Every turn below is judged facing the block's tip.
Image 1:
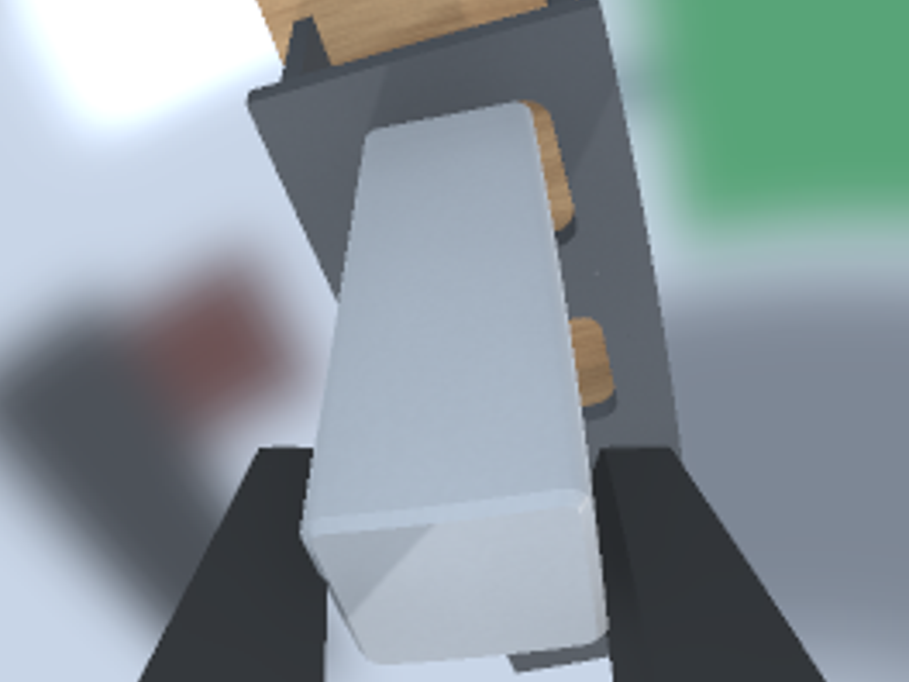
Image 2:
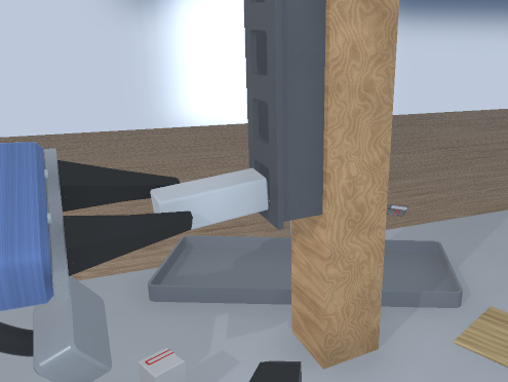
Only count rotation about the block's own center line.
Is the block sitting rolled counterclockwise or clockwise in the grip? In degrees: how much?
clockwise, 17°

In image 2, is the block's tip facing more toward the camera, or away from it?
away

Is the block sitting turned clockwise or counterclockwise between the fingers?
clockwise

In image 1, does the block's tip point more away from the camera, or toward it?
away
